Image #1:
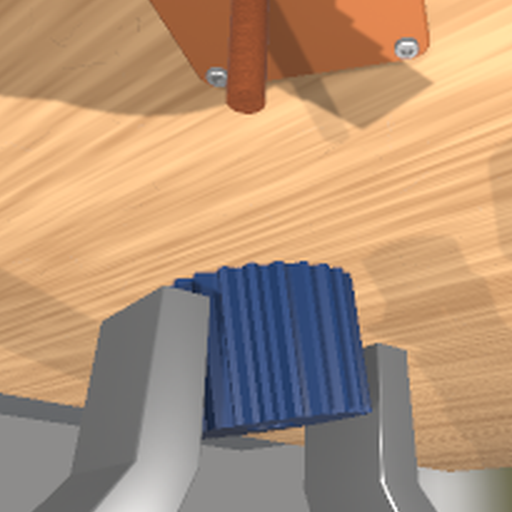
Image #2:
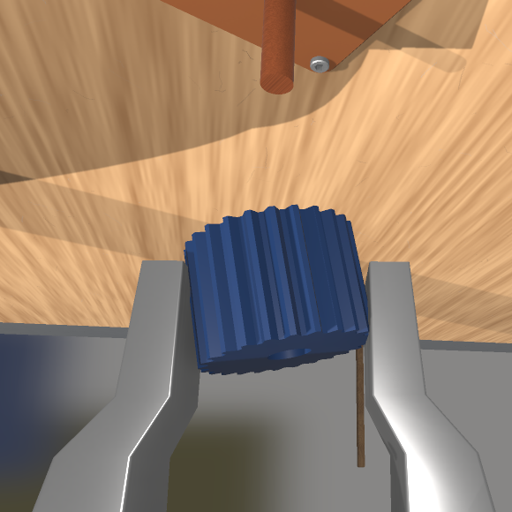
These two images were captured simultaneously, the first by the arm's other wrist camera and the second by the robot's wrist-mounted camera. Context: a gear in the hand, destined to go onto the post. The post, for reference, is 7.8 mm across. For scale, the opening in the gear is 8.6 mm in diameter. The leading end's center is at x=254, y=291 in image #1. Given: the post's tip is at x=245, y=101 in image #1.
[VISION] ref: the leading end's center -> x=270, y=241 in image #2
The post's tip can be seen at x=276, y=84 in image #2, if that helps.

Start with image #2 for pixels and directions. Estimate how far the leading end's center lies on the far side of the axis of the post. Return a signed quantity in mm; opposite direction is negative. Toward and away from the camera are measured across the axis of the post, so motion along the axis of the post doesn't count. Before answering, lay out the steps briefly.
Image #2: leading end at x=270, y=241, post at x=276, y=84
Image #1: leading end at x=254, y=291, post at x=245, y=101
Let g be the gap along the axis, d the offset away from image #2's camera, and s the offset to the right in image #2
s ≈ -0.1 mm
In image #2 it looks 30.6 mm out along the axis: 0.81 g + 0.59 d = 30.6
In image #1 it looks 3.0 mm across the axis (right is positive): -0.62 d + 0.78 s = 3.0
Solving: g = 41.4 mm, d = -5.0 mm
=> -5.0
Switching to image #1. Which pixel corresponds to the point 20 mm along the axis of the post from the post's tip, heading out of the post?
x=241, y=191
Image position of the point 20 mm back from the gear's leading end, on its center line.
x=268, y=406
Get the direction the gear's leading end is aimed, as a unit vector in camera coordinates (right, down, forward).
[-0.14, -0.97, 0.18]
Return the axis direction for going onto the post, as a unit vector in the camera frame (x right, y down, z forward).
[-0.01, -0.95, 0.32]
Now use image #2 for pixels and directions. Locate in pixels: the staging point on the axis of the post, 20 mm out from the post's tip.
x=273, y=160
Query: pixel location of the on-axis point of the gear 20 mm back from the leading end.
x=286, y=336
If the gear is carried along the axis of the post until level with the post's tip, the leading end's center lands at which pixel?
x=276, y=70
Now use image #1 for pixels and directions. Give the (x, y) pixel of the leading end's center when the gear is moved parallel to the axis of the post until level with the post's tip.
x=262, y=90
